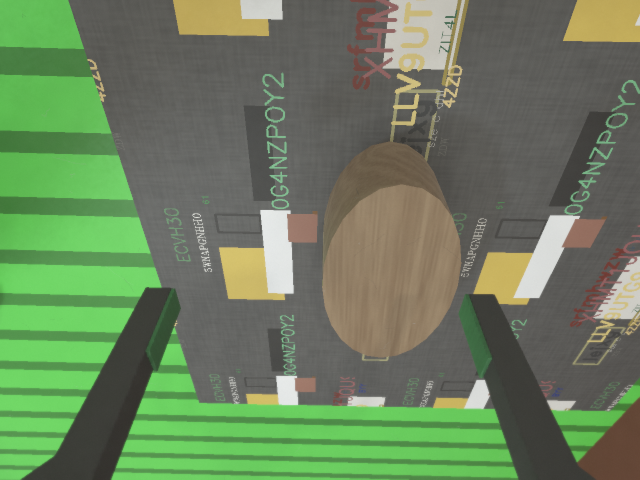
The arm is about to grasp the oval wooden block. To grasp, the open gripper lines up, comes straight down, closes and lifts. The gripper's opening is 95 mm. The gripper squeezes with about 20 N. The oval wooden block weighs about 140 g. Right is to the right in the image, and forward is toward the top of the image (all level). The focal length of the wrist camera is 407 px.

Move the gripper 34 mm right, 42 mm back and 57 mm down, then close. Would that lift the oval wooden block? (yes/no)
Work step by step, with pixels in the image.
Open fingertips: (294, 272) and (481, 276)
Their height above the table: 30 mm
Way in: clear.
The fingers overlap it by 10 mm from their tips.
Width at the pads: 65 mm
Once gripped, the pads press on it head-on.
Weight: about 140 g
Center of mass: (385, 259), 1 mm horizontally from the middle of where it's gripped
The pads can hold that.
Answer: yes

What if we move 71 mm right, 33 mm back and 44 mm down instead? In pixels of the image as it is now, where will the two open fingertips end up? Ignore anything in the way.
(370, 278) and (573, 282)

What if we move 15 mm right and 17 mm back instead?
(230, 331) and (493, 336)

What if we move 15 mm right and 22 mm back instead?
(232, 338) and (490, 344)

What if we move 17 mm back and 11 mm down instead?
(196, 307) and (444, 312)
